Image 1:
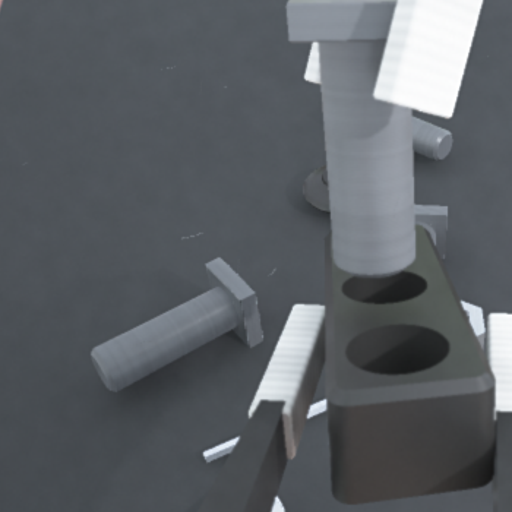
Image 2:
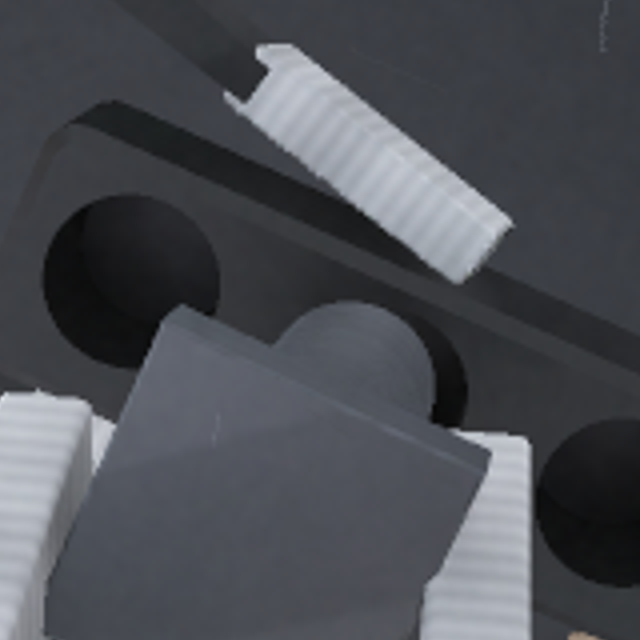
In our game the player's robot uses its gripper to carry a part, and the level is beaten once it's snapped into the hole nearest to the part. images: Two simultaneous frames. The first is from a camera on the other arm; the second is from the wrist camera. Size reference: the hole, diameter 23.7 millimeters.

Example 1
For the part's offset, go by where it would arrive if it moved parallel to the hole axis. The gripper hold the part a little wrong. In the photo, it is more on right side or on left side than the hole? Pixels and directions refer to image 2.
Left side
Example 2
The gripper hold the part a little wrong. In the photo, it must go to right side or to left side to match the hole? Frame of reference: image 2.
Right side
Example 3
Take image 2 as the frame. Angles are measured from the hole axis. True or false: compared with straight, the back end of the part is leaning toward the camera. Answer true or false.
true
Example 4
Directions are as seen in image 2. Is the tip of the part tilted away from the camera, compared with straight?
Yes
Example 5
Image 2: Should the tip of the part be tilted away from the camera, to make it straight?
No
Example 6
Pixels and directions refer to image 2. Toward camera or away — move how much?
3 mm away from the camera.
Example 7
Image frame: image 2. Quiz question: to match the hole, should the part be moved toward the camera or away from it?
Away from it
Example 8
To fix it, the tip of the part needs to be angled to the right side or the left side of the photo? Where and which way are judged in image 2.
It needs to be angled to the left side.
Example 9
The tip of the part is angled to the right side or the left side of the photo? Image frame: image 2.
It is angled to the right side.
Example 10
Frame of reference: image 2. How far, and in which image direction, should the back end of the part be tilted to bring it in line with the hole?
4° to the right
